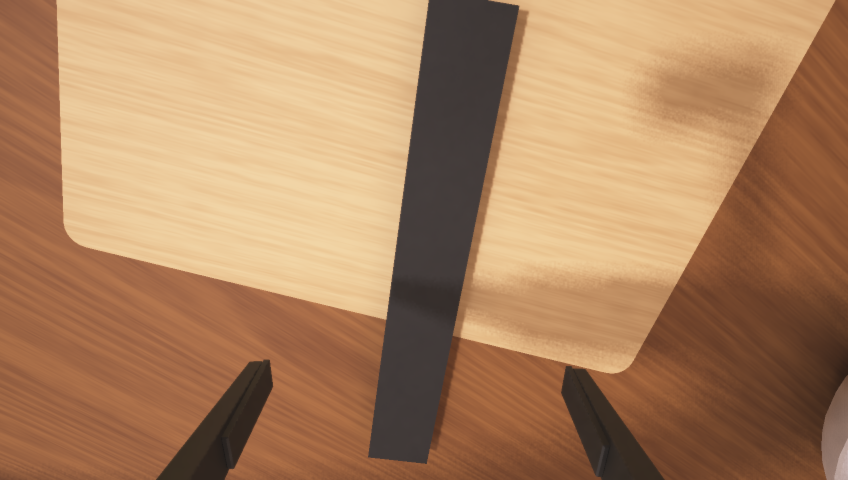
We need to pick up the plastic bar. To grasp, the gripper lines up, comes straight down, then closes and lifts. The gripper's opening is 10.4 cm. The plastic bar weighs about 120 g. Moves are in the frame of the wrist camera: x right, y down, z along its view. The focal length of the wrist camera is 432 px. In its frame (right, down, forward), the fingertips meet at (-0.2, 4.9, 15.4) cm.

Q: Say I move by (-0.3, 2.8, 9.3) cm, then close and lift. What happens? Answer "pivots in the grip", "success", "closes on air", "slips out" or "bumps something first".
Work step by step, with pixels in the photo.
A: Open fingertips: (324, 372) and (506, 376)
Their height above the table: 2.0 cm
Way in: clear.
Between the pads: nothing. They close 0.7 cm short of it.
Answer: closes on air
